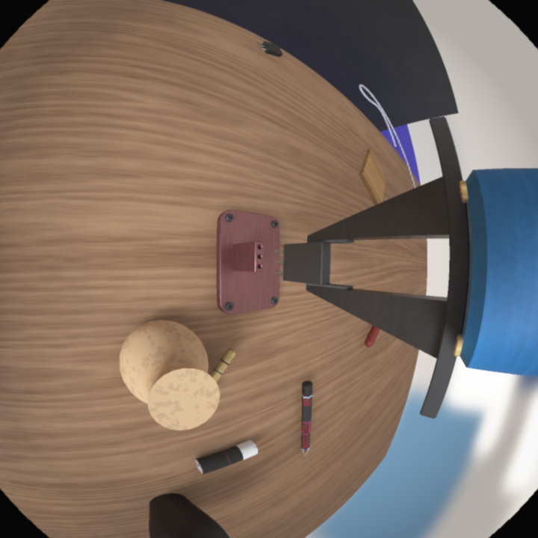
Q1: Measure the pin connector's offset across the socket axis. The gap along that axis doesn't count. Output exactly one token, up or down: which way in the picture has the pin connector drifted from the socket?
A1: down
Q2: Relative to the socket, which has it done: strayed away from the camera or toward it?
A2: away
